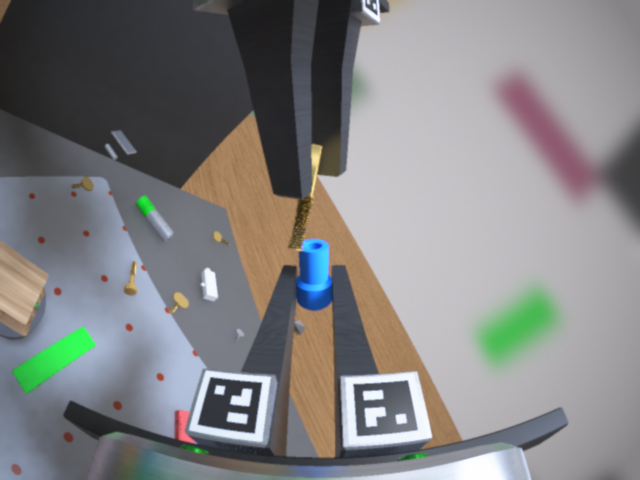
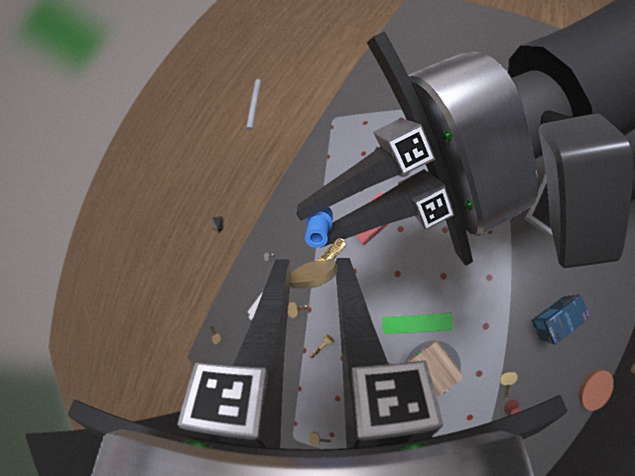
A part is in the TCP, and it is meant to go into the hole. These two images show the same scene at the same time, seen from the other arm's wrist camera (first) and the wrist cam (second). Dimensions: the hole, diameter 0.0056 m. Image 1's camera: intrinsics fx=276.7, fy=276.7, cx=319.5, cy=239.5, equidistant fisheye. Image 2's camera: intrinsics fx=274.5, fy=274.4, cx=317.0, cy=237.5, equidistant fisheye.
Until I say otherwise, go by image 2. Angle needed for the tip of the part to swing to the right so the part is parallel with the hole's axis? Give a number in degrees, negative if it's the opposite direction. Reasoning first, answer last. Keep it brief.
Tip at (341, 243)
30 mm back along its center line: (303, 283)
If it were straight, that would be at (338, 290)
The difference has a component of 36.5 px to the left
At about 2.8 px/mm, that's 36.5 / 2.8 = 13.0 mm
Its back end leans asin(13.0 / 30) = 26° that way, so its tip points to the right
Answer: -26
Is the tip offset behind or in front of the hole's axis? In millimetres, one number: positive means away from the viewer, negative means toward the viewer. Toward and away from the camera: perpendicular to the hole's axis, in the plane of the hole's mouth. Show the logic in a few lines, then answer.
Image 2: tip at (341, 243), hole at (316, 238)
Image 1: tip at (295, 249), hole at (313, 245)
Let g be the gap along the axis, d the offset away from image 2's camera, and s the offset to the right in image 2
s ≈ 11.2 mm
In image 2 it looks 0.0 mm out along the axis: 0.56 g + 0.83 d - 0.07 s = 0.0
In image 1 it looks -1.1 mm out along the axis: 0.9 g + 0.26 d - 0.35 s = -1.1
Solving: g = 3.6 mm, d = -1.5 mm
Answer: -1.5
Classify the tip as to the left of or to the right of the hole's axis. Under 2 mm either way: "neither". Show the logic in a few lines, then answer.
Tip at (341, 243), hole at (316, 238)
Gap along the axis ≈ 3.6 mm
Pushed straight in, it lands at (341, 238)
Its miss has a component of 24.8 px to the right
Scale that way ≈ 2.22 px/mm
Offset = 24.8 / 2.22 = 11.2 mm
Answer: right
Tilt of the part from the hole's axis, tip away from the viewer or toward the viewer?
toward
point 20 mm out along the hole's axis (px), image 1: (312, 187)
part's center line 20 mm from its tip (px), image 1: (308, 184)
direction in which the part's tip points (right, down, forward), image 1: [-0.20, 0.98, 0.03]
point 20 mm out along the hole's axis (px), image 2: (311, 266)
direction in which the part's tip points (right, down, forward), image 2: [0.52, -0.48, 0.70]
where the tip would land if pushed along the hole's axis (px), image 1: (295, 260)
